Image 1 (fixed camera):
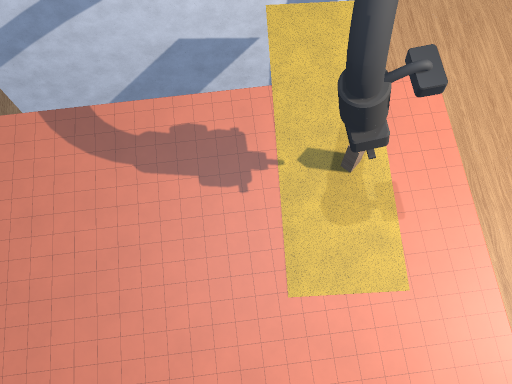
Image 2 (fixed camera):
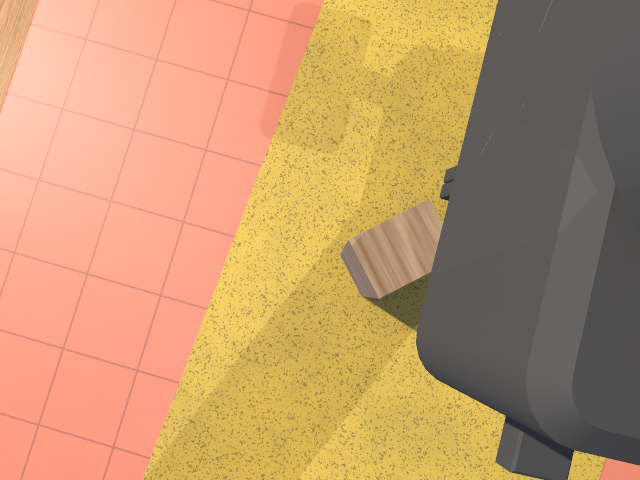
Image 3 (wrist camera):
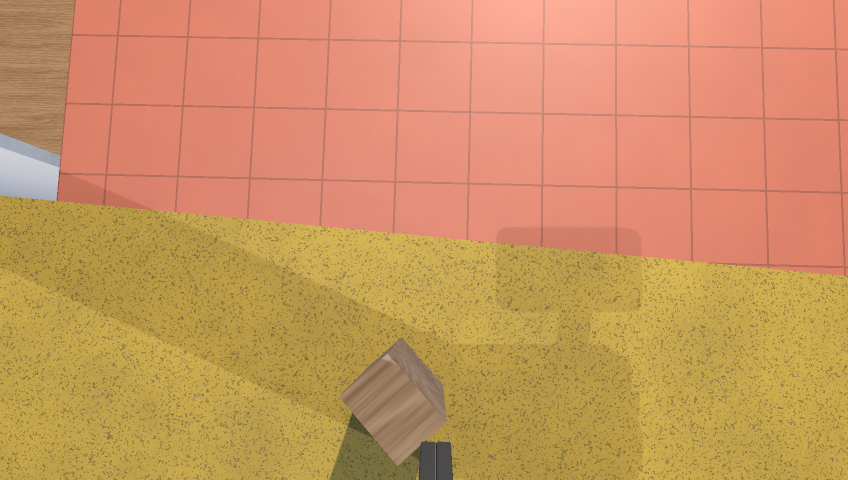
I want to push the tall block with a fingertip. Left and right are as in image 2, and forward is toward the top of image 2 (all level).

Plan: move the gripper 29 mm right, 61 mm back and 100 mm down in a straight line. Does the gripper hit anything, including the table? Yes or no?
No
